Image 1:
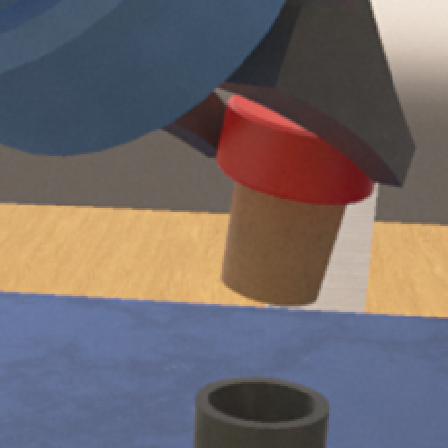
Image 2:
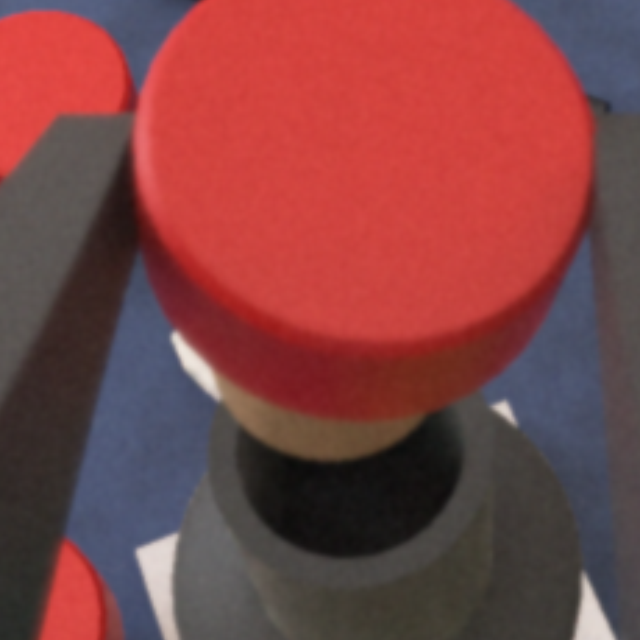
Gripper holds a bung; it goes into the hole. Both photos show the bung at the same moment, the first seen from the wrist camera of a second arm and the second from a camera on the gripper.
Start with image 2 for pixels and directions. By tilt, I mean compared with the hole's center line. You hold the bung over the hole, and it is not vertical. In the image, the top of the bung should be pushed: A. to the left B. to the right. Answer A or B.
A
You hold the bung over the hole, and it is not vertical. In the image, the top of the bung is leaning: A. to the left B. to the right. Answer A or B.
B
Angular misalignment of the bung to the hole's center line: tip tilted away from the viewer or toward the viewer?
away
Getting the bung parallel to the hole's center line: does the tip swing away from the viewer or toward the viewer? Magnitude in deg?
2.4° toward
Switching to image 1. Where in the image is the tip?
[269, 285]
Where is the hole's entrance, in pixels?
[261, 401]
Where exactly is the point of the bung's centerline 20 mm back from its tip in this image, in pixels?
[286, 209]
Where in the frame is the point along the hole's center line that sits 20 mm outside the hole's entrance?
[266, 327]
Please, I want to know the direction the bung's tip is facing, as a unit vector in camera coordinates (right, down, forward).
[-0.16, 0.89, 0.43]
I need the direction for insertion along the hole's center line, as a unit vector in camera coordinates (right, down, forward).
[-0.02, 0.94, 0.35]
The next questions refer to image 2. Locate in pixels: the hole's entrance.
[350, 445]
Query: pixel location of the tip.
[328, 344]
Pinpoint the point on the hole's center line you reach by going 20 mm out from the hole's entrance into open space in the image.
[337, 383]
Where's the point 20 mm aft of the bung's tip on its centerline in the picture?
[346, 262]
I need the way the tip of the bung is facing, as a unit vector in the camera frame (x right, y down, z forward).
[-0.16, 0.46, 0.87]
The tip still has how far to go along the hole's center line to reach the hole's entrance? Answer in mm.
31.0 mm
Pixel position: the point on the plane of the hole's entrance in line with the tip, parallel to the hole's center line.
[350, 445]
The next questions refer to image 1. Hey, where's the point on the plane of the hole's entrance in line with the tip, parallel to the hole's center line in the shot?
[261, 401]
